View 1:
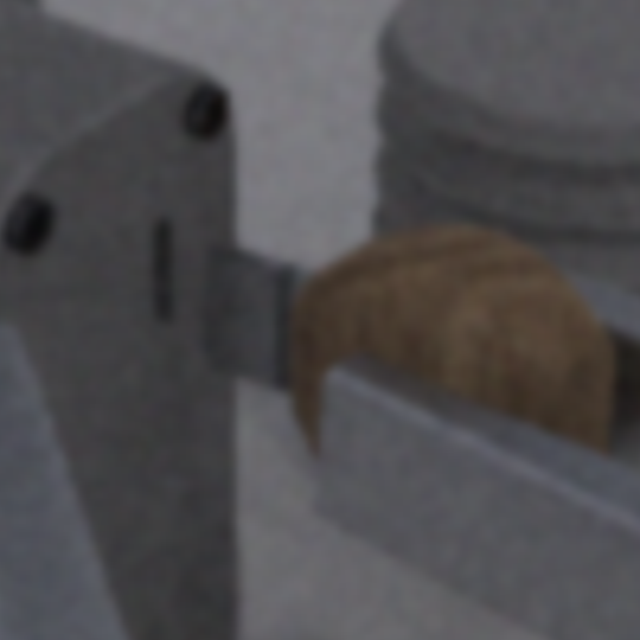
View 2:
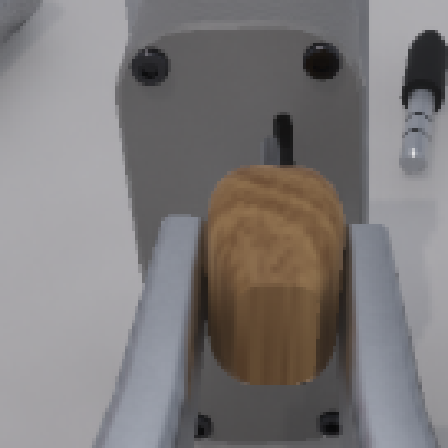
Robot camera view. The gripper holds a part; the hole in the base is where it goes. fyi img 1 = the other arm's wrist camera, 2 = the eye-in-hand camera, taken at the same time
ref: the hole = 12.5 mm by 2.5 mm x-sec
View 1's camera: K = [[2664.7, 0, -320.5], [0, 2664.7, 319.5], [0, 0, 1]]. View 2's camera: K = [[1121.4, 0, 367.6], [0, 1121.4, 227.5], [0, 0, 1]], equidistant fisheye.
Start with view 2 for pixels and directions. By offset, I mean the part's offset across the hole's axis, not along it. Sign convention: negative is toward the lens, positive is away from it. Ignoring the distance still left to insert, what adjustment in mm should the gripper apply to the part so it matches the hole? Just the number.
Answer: 1

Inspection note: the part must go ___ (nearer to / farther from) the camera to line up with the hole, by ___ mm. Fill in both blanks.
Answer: Farther from, 1 mm
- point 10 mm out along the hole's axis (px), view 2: (282, 194)
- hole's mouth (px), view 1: (162, 277)
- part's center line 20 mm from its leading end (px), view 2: (273, 261)
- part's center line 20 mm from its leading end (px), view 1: (420, 373)
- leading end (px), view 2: (269, 174)

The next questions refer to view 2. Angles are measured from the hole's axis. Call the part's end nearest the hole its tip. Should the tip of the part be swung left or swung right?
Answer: It should be swung right.

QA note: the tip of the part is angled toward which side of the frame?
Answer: Left
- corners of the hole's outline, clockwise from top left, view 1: (151, 224), (170, 211), (173, 328), (154, 341)
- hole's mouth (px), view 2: (284, 152)
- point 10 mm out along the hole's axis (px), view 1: (255, 317)
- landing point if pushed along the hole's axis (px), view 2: (270, 146)
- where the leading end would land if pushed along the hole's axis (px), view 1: (149, 276)
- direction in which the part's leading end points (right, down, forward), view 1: [-0.69, -0.28, 0.67]

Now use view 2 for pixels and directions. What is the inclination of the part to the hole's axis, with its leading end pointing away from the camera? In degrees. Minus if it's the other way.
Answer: +3

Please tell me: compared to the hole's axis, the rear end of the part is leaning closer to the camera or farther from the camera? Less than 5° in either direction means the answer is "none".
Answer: none
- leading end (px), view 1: (213, 304)

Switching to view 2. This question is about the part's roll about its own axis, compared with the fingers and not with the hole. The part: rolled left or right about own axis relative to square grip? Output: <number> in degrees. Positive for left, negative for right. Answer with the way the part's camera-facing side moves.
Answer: 0

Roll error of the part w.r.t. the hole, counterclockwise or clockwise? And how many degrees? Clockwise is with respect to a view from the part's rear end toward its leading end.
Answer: 5° clockwise
